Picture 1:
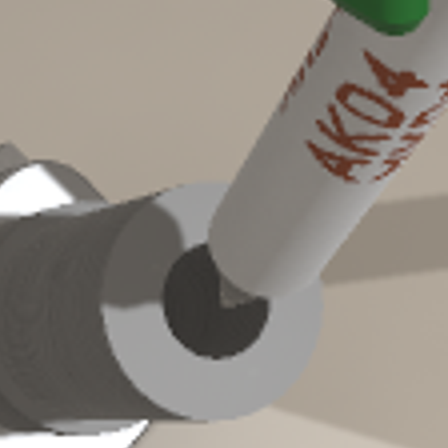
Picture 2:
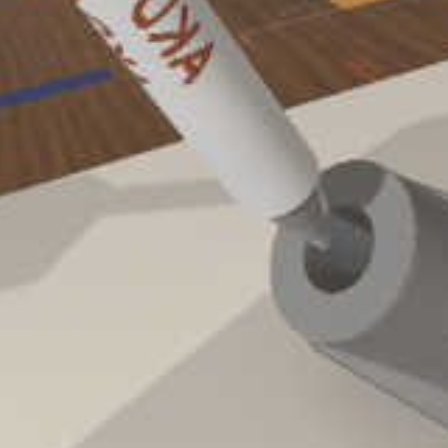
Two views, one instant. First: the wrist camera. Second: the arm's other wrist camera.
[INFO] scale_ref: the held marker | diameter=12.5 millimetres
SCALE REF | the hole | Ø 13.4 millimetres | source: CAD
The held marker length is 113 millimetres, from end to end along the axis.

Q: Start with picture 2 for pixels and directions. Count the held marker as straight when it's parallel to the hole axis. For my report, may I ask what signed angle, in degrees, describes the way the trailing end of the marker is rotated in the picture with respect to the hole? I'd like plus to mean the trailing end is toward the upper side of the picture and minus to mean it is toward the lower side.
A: +19.7°
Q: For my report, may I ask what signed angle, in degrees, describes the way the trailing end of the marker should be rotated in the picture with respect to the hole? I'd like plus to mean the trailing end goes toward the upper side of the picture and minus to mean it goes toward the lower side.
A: -19.7°
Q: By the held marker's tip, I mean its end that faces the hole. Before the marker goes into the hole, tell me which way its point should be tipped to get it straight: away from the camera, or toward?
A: Toward
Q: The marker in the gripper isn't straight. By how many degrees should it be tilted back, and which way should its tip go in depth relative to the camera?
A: 8.1°, tip toward the camera
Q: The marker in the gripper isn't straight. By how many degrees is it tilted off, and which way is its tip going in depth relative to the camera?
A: 8.1°, tip away from the camera
